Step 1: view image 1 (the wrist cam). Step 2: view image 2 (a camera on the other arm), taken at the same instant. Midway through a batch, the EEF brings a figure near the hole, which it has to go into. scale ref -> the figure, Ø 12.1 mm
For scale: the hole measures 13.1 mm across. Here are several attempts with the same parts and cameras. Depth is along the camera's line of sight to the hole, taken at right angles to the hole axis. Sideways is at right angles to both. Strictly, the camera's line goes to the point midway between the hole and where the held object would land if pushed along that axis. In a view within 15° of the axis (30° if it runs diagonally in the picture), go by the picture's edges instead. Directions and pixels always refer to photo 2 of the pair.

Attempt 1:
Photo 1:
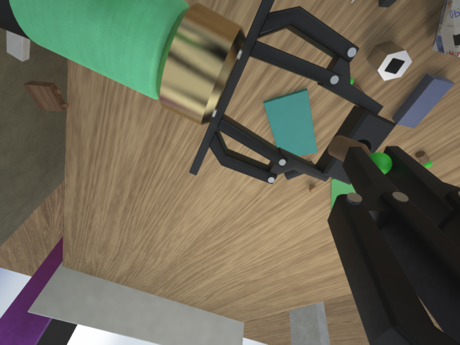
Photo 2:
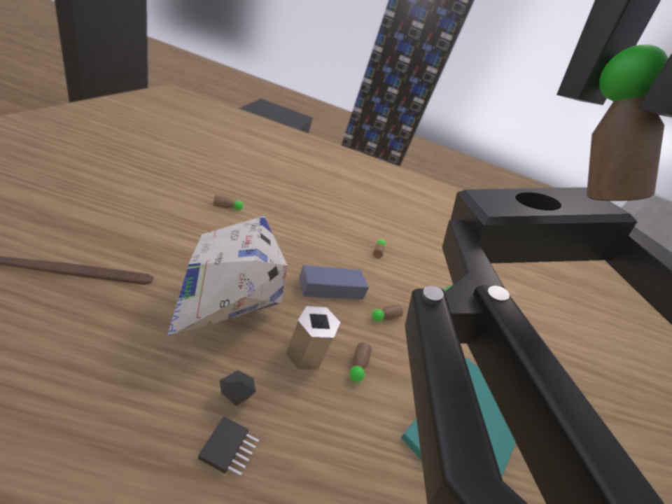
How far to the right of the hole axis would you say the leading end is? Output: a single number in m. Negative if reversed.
0.0165
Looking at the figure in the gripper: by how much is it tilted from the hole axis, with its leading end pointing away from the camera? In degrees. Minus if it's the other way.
-9
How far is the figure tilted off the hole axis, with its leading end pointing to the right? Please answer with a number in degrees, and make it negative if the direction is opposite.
18
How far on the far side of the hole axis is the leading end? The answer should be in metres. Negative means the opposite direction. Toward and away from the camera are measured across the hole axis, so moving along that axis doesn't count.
-0.0160

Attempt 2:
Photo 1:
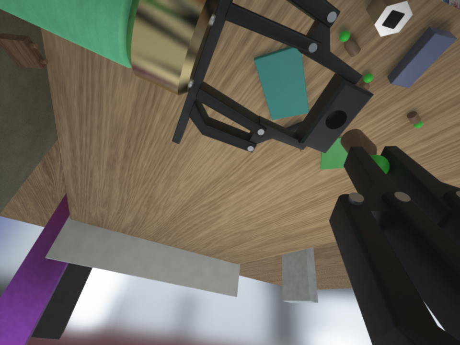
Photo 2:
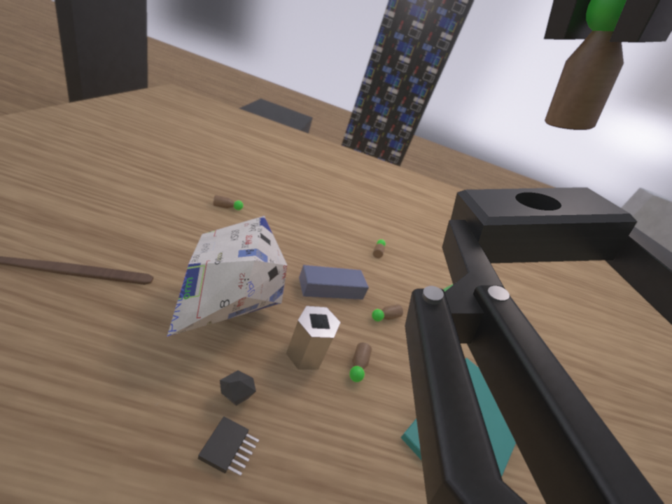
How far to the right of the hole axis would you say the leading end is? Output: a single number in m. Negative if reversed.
0.0000
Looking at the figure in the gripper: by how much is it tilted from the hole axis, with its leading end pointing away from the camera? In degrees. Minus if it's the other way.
0
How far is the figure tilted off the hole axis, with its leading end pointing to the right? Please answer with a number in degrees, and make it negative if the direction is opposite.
0
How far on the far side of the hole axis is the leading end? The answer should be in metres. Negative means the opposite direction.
0.0000

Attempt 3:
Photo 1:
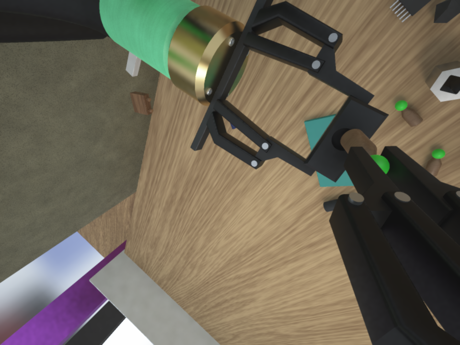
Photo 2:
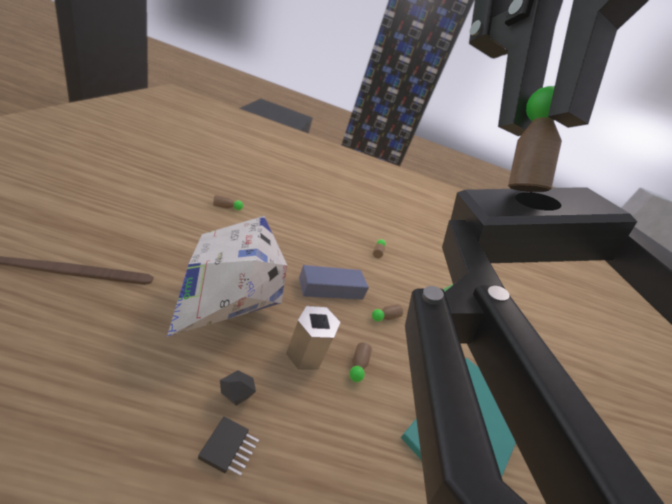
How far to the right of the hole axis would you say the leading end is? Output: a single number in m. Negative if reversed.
-0.0036
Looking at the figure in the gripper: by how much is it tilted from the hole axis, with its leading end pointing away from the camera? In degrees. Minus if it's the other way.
-31
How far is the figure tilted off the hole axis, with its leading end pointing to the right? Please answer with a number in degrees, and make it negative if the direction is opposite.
8
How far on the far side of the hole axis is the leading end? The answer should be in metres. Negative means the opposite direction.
0.0003

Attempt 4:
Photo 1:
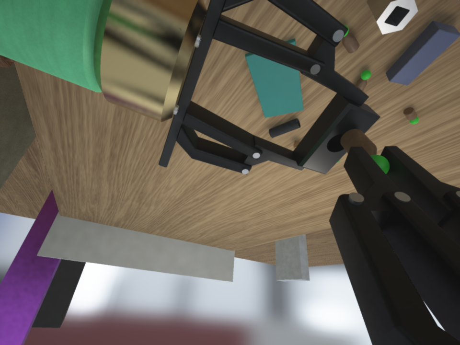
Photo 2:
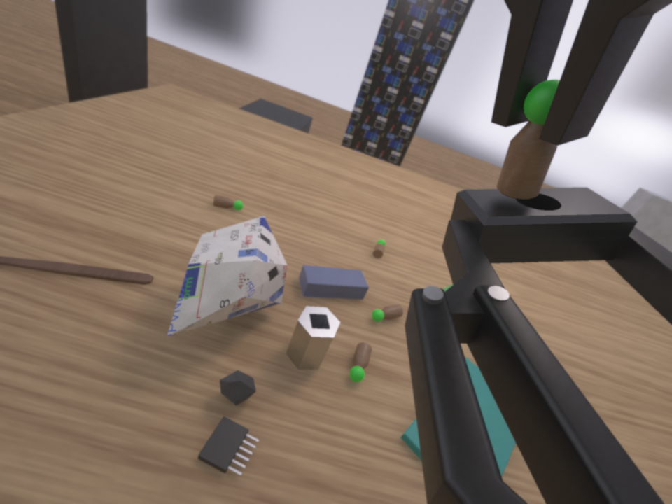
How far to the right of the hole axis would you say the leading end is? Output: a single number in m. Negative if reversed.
-0.0066
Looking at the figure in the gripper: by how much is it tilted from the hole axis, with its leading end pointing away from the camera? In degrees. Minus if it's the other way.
5
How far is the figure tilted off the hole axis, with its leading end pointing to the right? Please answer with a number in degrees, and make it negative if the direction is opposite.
0

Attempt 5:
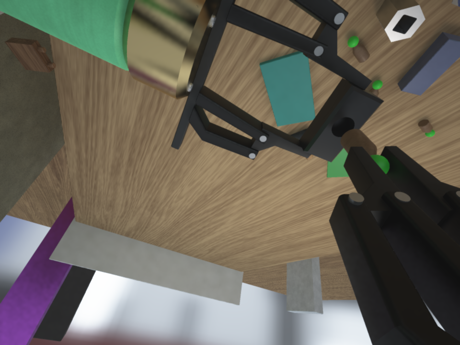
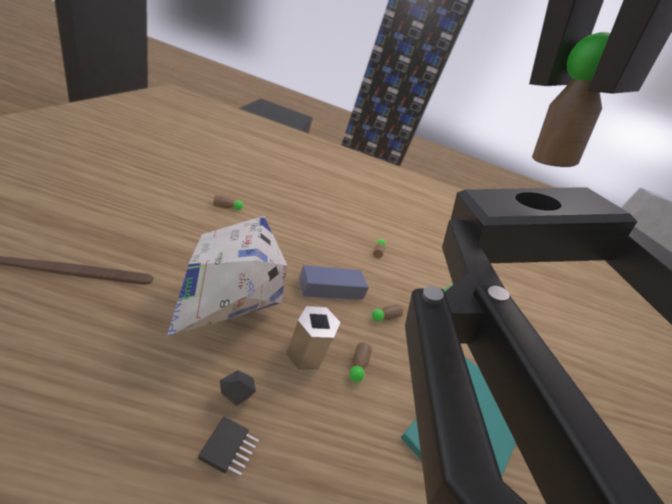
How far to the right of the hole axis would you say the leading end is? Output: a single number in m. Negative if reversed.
0.0001
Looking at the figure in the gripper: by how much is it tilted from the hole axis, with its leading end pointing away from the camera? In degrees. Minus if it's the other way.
-2
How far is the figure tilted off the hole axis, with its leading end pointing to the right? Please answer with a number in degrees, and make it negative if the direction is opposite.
1
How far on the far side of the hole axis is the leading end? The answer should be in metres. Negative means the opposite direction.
0.0004

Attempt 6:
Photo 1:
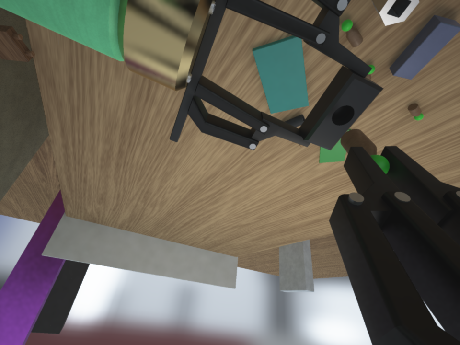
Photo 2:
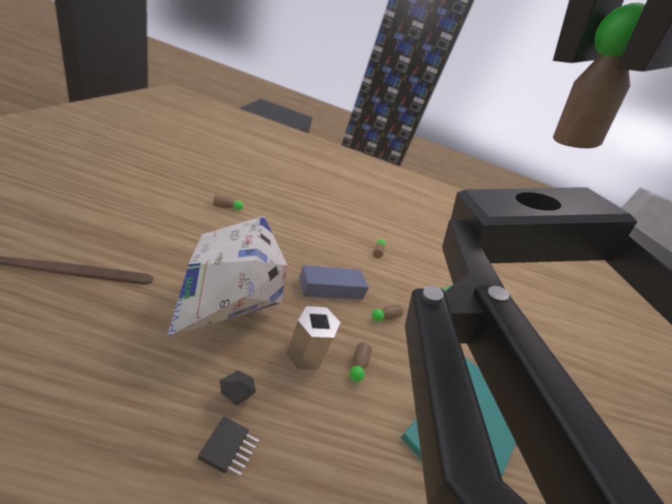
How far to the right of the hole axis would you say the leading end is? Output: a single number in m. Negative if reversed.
0.0033
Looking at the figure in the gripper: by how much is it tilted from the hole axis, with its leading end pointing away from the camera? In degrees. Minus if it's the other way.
2
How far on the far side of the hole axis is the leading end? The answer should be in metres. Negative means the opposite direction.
0.0033
